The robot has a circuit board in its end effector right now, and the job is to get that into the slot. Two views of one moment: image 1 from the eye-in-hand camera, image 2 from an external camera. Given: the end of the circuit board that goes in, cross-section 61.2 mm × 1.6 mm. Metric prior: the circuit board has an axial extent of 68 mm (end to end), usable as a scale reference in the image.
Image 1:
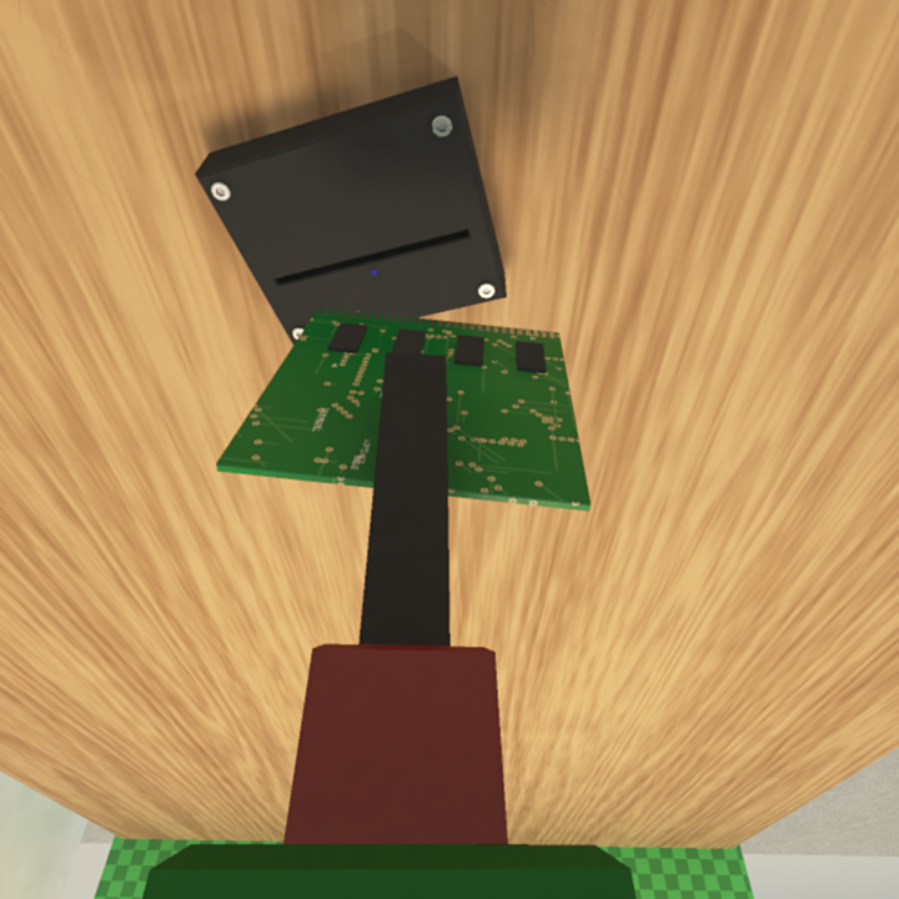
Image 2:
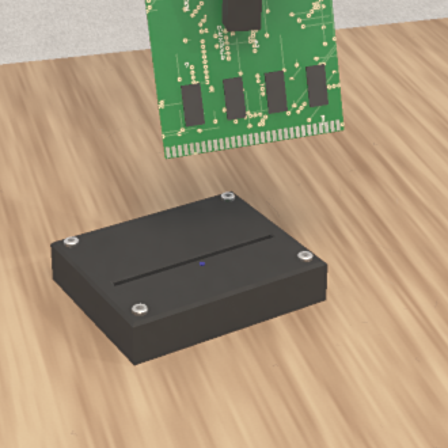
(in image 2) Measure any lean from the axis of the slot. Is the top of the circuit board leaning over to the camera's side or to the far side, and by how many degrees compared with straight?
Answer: To the far side, 11 degrees.
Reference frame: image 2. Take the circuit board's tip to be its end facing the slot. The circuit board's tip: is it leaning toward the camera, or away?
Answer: toward
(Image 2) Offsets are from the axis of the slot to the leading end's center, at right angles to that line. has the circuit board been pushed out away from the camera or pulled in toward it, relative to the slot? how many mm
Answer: pushed out away from the camera, 10.2 mm
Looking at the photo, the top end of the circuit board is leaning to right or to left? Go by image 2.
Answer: left
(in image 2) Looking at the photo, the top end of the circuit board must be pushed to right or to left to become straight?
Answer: right
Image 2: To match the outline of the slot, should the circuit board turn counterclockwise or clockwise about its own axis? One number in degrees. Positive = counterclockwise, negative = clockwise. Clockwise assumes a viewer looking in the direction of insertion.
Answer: +20
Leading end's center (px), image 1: (438, 322)
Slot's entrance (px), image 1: (368, 259)
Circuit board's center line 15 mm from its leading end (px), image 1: (432, 348)
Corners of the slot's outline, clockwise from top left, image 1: (275, 279), (466, 230), (468, 237), (278, 285)
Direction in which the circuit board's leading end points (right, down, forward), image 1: [0.07, -0.56, 0.82]
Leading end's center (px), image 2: (255, 144)
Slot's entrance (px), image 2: (195, 258)
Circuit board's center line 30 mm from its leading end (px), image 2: (245, 56)
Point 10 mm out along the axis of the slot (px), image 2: (195, 232)
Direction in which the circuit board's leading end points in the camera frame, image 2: [0.12, 0.96, 0.25]
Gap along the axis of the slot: 38.0 mm
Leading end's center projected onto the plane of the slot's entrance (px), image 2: (253, 243)
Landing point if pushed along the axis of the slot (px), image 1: (441, 246)
